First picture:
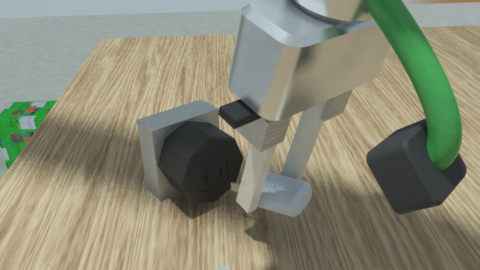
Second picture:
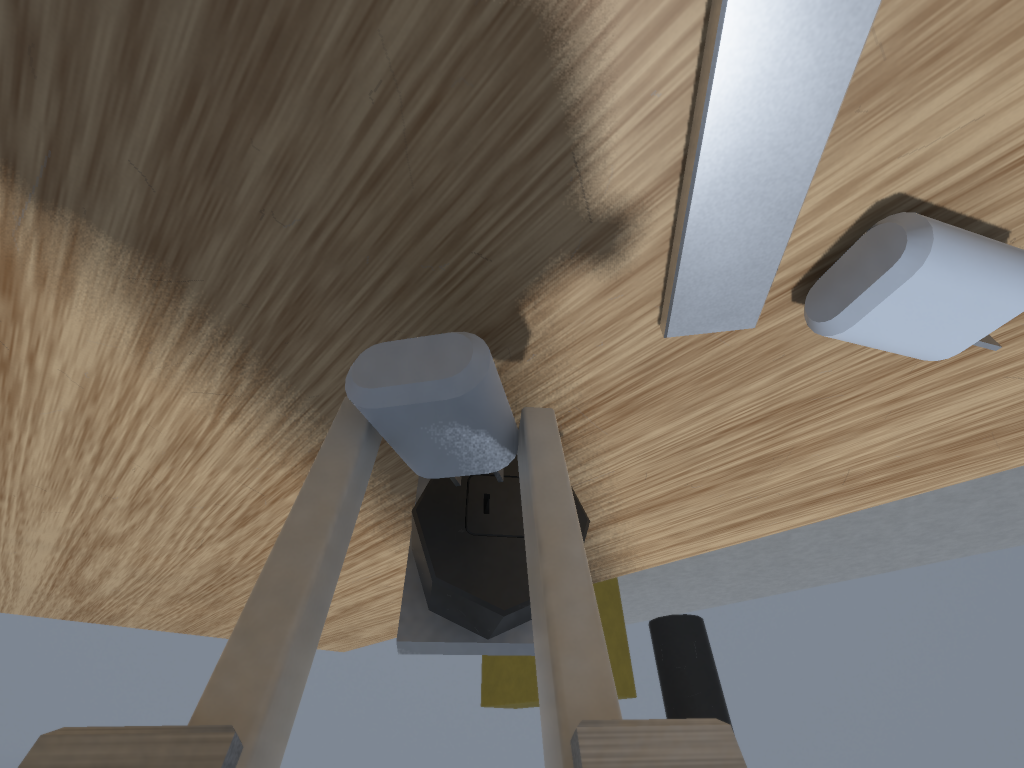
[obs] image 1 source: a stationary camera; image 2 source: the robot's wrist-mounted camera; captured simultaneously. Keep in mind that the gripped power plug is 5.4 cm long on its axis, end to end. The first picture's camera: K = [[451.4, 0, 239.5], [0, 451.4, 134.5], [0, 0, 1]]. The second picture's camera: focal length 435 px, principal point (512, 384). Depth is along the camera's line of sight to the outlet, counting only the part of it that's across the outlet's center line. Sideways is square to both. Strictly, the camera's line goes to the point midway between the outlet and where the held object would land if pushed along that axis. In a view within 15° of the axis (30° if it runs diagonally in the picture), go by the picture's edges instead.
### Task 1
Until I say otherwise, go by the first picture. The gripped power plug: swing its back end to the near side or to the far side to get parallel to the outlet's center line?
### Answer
Near side

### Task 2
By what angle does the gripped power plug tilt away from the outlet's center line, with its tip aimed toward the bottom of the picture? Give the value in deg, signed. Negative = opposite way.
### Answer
+18

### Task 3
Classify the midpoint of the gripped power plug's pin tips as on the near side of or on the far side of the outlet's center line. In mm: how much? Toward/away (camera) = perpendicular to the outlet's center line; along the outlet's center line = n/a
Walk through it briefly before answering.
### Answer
The first picture: tip at (235, 181), outlet at (213, 175)
The second picture: tip at (480, 474), outlet at (506, 504)
Let g be the gap along the axis, d the offset away from the first picture's camera, and s the offset downward in the first picture
s ≈ -6.0 mm
In the first picture it looks 15.6 mm out along the axis: 0.72 g + 0.7 d + 0.01 s = 15.6
In the second picture it looks -10.4 mm across the axis (right is positive): -0.87 d + 0.5 s = -10.4
Solving: g = 13.5 mm, d = 8.5 mm
So: Far side, 8.5 mm

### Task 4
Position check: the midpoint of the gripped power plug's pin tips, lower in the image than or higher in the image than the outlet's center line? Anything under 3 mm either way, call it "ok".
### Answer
Higher

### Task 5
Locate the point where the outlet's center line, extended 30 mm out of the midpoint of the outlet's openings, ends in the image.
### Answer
(238, 194)

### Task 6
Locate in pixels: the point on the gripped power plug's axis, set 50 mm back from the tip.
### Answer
(298, 198)

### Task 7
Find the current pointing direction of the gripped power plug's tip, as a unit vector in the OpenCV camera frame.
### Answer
[-0.85, -0.18, 0.49]

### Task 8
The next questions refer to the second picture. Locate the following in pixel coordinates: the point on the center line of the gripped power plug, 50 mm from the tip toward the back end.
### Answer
(419, 372)

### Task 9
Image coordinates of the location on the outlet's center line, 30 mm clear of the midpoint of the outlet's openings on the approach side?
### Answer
(525, 456)

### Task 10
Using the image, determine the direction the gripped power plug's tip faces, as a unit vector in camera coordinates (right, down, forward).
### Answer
[0.19, 0.58, 0.79]

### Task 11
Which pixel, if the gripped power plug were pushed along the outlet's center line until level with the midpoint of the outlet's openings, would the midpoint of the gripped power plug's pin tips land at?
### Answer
(475, 494)

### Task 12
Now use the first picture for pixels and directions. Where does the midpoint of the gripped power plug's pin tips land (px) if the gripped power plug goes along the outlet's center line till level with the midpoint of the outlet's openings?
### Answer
(224, 173)

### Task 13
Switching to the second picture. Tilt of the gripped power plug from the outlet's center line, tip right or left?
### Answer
Right

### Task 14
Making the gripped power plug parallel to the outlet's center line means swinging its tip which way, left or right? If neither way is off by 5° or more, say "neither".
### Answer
Left
